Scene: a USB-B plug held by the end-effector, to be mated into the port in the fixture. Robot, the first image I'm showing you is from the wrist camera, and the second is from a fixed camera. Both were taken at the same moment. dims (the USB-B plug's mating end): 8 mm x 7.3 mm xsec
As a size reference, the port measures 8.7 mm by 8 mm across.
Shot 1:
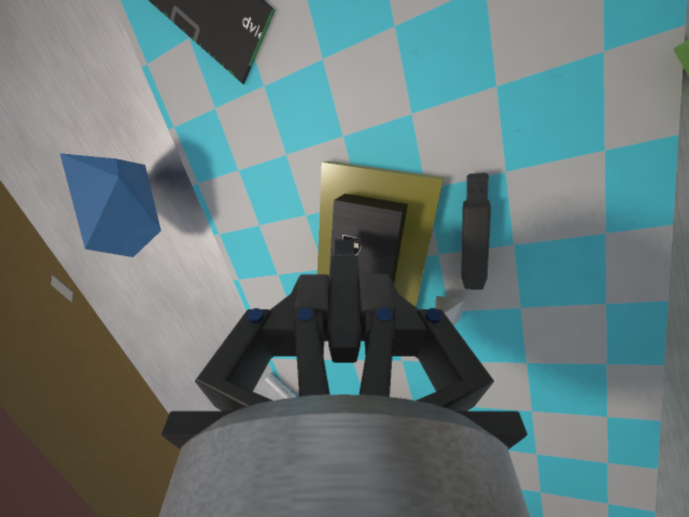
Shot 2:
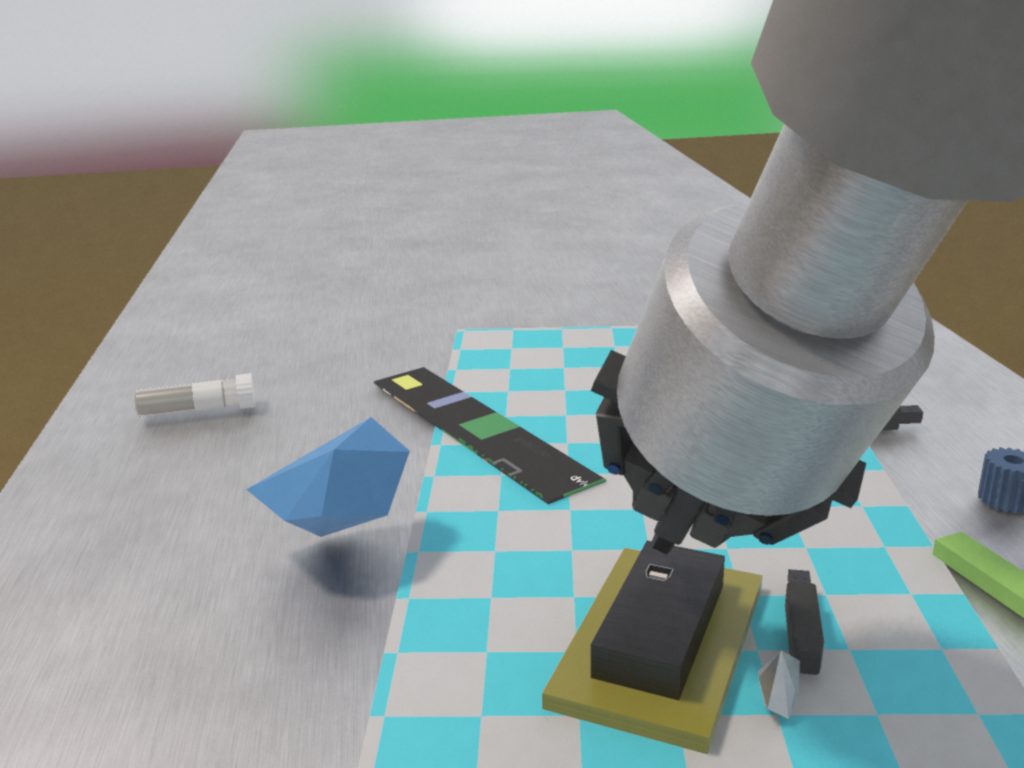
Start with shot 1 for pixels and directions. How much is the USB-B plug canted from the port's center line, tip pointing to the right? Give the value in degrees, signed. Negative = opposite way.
-19

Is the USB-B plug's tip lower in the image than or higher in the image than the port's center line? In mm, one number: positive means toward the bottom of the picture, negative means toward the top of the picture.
-3.7

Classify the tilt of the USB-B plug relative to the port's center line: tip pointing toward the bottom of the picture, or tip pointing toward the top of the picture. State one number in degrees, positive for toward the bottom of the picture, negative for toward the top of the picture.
-20

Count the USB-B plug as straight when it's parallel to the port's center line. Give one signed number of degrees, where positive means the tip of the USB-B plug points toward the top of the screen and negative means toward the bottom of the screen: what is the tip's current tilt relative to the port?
20
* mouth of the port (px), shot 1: (351, 245)
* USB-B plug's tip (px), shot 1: (344, 245)
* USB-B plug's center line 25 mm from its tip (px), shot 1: (344, 290)
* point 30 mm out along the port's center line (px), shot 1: (325, 273)
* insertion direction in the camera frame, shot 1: [0.35, -0.39, 0.85]
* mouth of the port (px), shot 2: (658, 572)
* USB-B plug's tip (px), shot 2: (662, 544)
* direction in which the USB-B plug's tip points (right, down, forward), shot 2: [-0.17, 0.64, 0.75]
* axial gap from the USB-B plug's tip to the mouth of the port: 10.2 mm
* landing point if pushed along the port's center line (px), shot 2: (661, 567)
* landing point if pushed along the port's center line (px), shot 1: (352, 237)
